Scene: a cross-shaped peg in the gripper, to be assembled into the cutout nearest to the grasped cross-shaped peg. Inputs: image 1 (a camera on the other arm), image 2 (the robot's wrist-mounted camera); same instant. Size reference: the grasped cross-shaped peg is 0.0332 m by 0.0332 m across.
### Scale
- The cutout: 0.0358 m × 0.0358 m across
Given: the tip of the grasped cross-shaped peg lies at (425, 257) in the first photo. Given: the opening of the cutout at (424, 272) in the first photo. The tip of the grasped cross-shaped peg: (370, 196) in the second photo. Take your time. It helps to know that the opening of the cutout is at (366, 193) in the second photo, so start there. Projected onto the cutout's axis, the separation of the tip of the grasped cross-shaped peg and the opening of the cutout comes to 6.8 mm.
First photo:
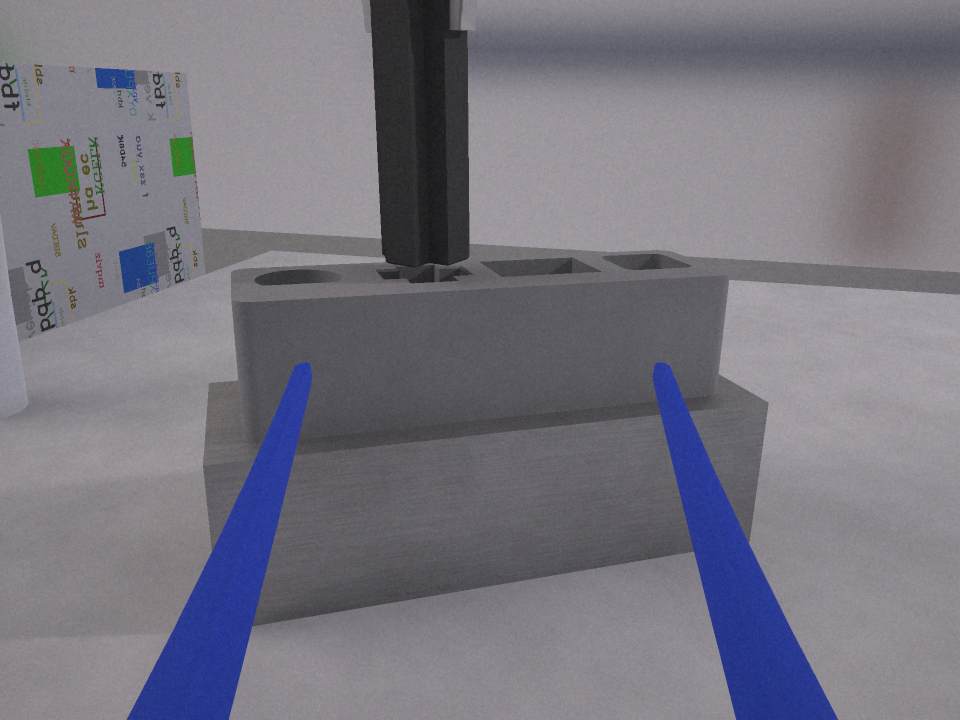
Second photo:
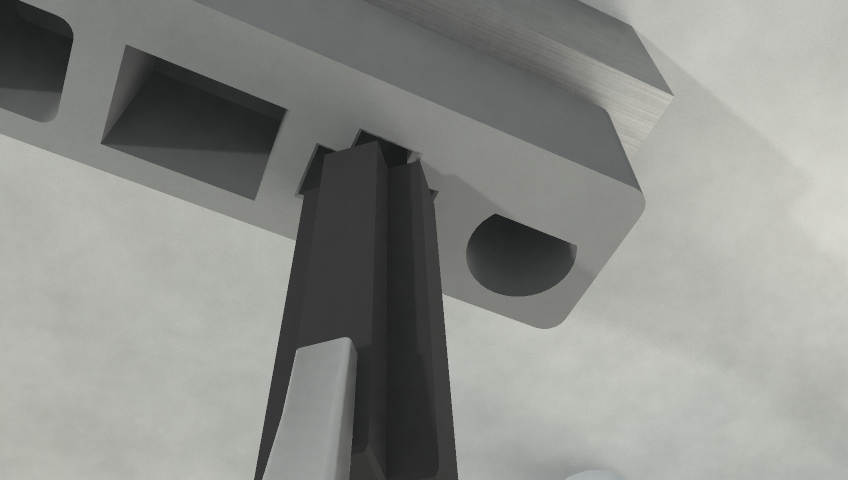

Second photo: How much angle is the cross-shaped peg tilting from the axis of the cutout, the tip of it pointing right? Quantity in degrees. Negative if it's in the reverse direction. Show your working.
Tip at (370, 196)
50 mm back along its center line: (365, 308)
If it were straight, that would be at (357, 311)
The difference has a component of 7.6 px right
At about 4.38 px/mm, that's 7.6 / 4.38 = 1.7 mm
Its rear end leans asin(1.7 / 50) = 2° that way, so its tip points left
Answer: -2
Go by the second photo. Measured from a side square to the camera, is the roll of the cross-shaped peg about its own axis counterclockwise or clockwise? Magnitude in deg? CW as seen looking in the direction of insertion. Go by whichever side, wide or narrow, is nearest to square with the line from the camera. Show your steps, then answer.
Across its tip, its midline runs from (317, 210) to (423, 182)
Square to the camera, that would run from (314, 194) to (425, 199)
So it's rolled about 20° counterclockwise
Answer: Counterclockwise, 20°
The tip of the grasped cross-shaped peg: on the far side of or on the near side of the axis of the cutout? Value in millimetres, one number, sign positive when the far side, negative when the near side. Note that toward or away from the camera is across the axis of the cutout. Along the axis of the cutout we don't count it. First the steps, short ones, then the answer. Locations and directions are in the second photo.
The second photo: tip at (370, 196), cutout at (366, 193)
The first photo: tip at (425, 257), cutout at (424, 272)
Let g be the gap along the axis, d the offset away from the second photo's camera, and s the offset to the right in the second photo
s ≈ 1.2 mm
In the second photo it looks 0.7 mm out along the axis: 0.53 g + 0.85 d = 0.7
In the first photo it looks 5.9 mm out along the axis: 0.98 g + 0.18 d - 0.1 s = 5.9
Solving: g = 6.8 mm, d = -3.4 mm
Answer: -3.4
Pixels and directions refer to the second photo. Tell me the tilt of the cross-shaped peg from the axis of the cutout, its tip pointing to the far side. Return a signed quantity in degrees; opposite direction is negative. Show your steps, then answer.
Tip at (370, 196)
50 mm back along its center line: (365, 308)
If it were straight, that would be at (357, 311)
The difference has a component of 3.1 px to the near side
At about 3.36 px/mm, that's 3.1 / 3.36 = 0.9 mm
Its rear end leans asin(0.9 / 50) = 1° that way, so its tip points to the far side
Answer: 1
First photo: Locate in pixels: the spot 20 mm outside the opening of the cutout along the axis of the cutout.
(423, 224)
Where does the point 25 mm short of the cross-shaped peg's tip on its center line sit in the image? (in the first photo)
(423, 196)
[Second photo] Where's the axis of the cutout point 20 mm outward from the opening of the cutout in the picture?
(361, 232)
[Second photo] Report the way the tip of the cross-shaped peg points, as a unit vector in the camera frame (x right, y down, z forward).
[-0.03, -0.56, 0.83]
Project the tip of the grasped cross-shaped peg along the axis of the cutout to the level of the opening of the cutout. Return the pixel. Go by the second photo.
(371, 184)
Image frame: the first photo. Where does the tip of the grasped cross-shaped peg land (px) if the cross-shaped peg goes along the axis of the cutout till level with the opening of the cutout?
(425, 274)
